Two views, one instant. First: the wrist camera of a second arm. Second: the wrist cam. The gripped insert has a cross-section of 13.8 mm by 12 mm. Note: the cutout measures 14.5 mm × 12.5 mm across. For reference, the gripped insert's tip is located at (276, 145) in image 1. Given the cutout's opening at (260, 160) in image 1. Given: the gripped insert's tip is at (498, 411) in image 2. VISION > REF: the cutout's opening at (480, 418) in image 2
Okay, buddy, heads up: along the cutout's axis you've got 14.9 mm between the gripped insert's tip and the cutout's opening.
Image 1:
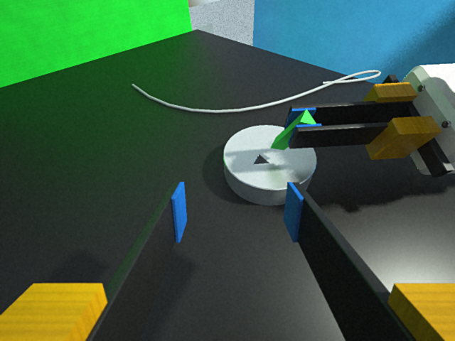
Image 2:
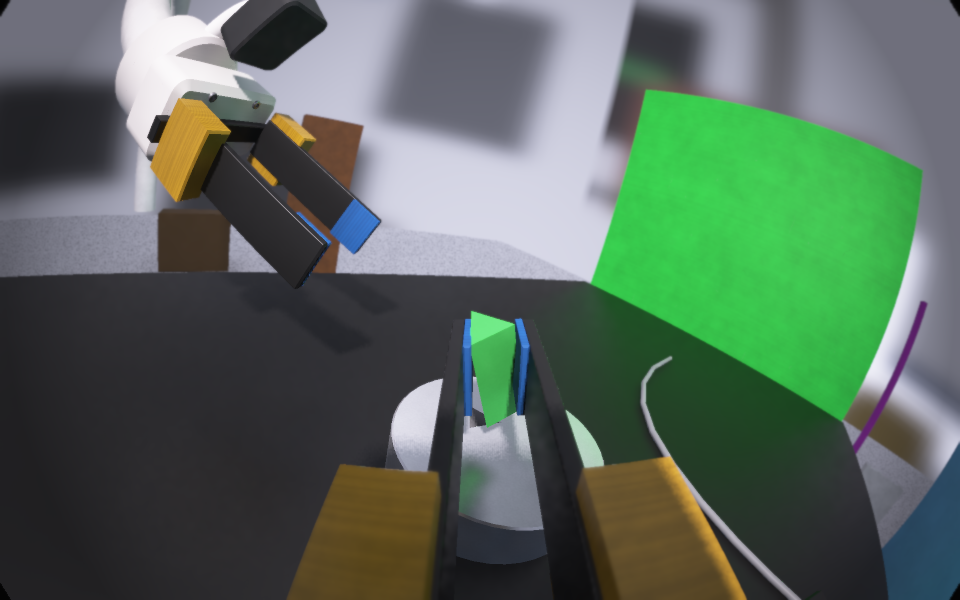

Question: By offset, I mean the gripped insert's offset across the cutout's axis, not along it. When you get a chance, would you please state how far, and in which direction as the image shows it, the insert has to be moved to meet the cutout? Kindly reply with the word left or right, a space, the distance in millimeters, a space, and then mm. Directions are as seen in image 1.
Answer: left 12.1 mm

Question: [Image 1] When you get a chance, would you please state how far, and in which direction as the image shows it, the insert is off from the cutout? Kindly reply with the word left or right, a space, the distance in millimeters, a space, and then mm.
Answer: right 12.1 mm

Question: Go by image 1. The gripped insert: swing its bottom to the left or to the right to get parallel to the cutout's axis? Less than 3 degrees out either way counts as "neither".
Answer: right

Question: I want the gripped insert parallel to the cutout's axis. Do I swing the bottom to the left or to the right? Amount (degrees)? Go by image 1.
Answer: 24.7 degrees right

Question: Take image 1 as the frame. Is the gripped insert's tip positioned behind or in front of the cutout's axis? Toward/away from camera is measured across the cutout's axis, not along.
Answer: behind

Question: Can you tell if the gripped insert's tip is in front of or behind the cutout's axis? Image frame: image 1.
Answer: behind

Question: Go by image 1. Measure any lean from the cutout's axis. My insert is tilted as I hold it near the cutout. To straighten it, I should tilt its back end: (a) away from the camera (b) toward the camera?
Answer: a

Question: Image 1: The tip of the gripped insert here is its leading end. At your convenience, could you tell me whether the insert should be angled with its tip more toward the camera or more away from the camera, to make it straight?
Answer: Toward

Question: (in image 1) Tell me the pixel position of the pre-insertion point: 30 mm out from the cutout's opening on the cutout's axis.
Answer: (263, 134)

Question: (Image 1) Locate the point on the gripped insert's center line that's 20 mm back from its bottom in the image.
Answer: (289, 133)

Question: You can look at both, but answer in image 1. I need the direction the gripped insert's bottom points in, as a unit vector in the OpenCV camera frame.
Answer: [-0.31, 0.34, 0.89]

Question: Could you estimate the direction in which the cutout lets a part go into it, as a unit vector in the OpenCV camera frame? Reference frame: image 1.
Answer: [0.04, 0.66, 0.75]

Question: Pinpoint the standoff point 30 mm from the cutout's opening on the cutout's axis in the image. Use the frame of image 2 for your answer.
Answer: (501, 356)

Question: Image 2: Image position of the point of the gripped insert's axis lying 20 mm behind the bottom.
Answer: (492, 376)

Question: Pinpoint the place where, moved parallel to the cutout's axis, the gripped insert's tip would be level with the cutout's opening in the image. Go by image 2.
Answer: (487, 440)

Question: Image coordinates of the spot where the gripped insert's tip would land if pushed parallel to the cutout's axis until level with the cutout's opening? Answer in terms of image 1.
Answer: (274, 157)

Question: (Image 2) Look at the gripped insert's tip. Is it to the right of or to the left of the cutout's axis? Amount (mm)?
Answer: 5.5 mm right

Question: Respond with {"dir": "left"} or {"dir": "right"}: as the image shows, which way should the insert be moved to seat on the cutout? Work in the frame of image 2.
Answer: {"dir": "left"}
